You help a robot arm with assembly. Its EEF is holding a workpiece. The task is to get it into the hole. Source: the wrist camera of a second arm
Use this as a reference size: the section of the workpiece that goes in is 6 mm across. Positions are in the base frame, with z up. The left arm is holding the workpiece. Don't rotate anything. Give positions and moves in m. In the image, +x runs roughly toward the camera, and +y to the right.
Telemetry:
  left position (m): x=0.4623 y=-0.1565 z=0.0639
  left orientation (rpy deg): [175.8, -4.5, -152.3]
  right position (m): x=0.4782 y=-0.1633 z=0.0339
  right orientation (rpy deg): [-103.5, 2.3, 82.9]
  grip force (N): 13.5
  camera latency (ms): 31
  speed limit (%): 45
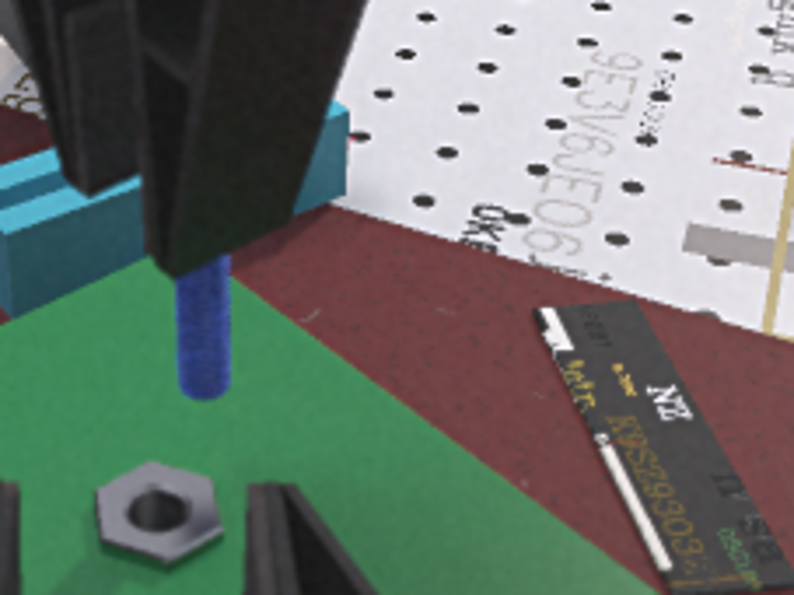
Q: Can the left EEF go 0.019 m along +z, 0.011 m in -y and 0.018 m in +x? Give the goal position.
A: x=0.4803 y=-0.1675 z=0.0829
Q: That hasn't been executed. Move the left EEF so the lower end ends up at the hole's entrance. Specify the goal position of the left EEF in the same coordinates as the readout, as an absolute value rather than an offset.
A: x=0.4698 y=-0.1629 z=0.0530
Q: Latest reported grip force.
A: 13.5 N
